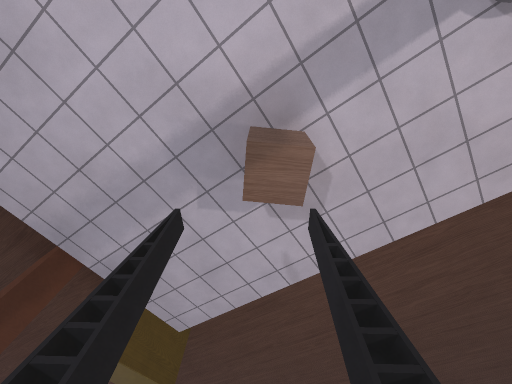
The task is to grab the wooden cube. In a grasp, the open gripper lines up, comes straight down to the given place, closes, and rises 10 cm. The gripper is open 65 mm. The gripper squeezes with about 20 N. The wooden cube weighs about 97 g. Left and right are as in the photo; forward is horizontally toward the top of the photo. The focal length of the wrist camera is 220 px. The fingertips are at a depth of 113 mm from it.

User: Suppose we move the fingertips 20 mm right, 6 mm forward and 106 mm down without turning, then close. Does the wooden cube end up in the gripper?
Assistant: Yes.
